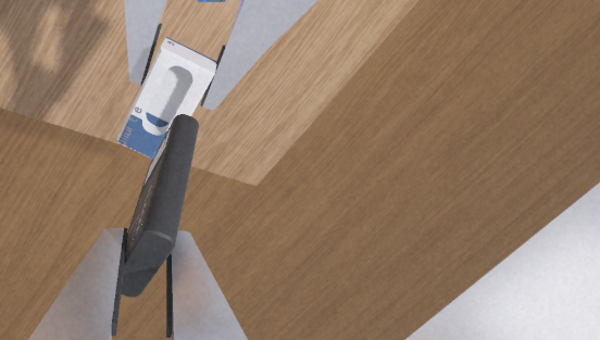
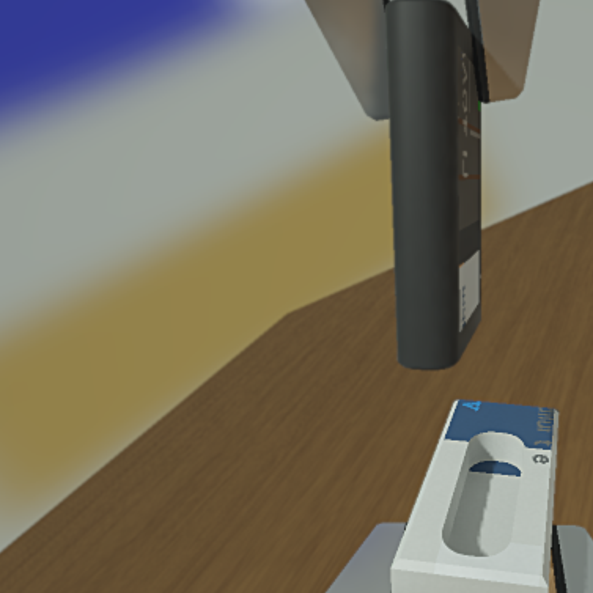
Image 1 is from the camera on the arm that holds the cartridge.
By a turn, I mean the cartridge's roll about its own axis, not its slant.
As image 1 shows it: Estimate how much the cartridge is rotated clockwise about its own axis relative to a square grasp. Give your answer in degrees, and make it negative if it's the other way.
17

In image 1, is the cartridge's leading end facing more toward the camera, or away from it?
away

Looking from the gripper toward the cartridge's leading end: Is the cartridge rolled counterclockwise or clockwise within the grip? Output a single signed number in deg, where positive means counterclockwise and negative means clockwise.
-17

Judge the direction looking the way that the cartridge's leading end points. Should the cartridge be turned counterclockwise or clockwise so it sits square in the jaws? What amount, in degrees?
17° counterclockwise

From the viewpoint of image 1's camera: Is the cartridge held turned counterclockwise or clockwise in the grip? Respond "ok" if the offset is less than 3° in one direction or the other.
clockwise
